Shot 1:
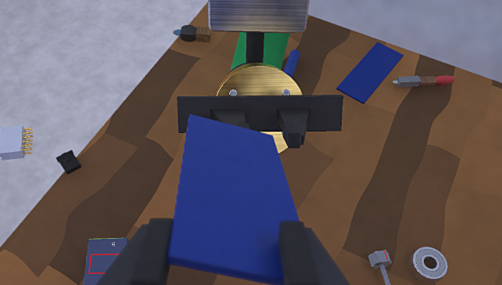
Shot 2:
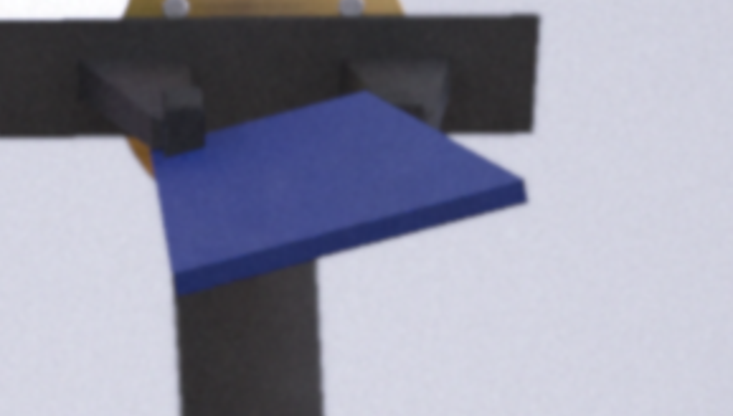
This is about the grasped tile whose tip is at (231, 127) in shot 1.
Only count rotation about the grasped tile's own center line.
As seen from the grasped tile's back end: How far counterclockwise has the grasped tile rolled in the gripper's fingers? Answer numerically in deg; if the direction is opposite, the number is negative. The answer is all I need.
-14
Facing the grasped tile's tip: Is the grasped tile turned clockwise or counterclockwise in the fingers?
counterclockwise
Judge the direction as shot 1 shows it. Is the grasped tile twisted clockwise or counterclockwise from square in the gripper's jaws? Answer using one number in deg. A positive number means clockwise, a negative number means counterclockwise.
14
